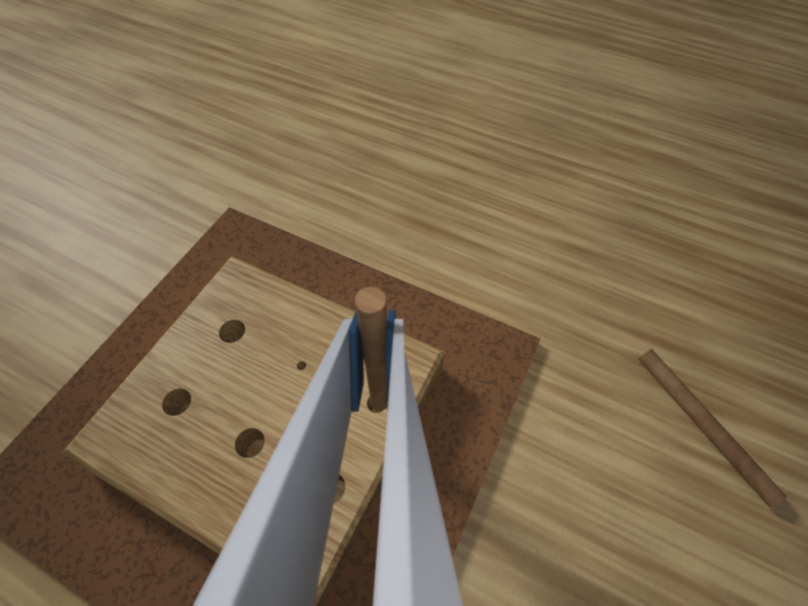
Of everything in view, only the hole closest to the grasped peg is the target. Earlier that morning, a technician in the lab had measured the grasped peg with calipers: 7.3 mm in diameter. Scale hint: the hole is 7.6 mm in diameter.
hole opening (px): [376, 403]
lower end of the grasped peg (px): [380, 400]
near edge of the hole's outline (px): [378, 412]
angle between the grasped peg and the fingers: 47°
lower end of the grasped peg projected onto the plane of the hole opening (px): [381, 407]

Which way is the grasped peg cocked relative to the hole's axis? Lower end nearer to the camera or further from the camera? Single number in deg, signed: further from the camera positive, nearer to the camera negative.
0

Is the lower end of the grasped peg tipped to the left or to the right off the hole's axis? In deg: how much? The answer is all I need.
0°

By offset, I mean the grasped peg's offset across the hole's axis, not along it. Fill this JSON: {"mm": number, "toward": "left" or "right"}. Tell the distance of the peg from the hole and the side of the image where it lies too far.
{"mm": 1.5, "toward": "right"}

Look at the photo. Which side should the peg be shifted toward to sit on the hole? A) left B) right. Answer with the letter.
A

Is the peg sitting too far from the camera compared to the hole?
No
